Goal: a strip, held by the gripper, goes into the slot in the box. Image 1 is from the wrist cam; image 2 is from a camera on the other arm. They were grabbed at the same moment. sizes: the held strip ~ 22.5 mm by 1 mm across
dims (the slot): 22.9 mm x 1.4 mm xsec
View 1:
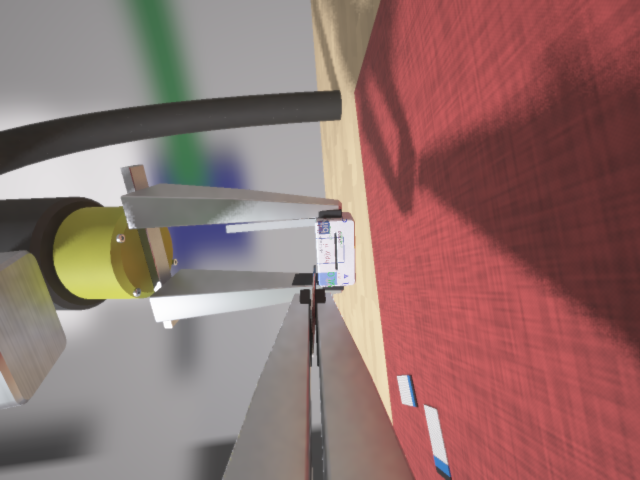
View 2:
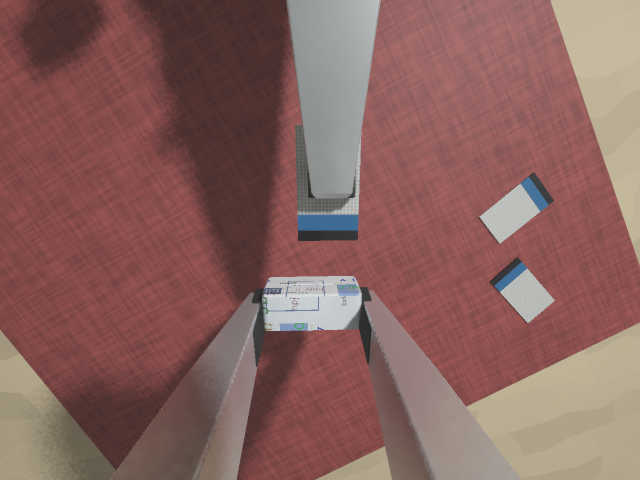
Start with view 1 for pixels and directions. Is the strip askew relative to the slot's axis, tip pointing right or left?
Right
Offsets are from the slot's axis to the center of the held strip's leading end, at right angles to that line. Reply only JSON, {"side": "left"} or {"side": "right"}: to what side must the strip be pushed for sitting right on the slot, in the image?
{"side": "right"}
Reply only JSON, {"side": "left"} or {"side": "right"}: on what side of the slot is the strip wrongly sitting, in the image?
{"side": "left"}
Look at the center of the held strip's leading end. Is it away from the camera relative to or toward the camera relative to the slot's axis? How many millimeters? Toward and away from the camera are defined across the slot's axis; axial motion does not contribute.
Away, 7.1 mm
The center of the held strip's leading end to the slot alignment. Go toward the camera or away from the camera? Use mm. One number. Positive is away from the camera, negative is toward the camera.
-7.1
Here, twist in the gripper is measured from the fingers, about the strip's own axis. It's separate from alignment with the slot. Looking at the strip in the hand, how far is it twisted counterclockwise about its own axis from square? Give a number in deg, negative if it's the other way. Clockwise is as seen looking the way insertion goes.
0
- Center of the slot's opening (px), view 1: [336, 251]
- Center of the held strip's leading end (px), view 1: [315, 284]
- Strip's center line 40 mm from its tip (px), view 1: [312, 332]
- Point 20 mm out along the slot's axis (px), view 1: [339, 266]
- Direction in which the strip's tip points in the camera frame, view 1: [0.01, -0.36, 0.93]
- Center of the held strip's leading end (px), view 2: [327, 240]
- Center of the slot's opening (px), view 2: [307, 284]
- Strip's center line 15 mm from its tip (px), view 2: [328, 200]
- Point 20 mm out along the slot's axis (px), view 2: [307, 240]
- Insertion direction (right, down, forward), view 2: [0.00, 0.96, 0.26]
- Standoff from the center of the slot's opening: 23.1 mm
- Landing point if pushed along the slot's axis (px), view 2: [327, 296]
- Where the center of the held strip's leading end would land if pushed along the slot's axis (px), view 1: [314, 266]
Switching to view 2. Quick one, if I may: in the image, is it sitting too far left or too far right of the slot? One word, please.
right
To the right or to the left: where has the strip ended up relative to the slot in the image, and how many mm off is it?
To the right, 8.3 mm
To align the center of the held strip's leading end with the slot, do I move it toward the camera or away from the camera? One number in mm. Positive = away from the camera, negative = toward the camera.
12.9
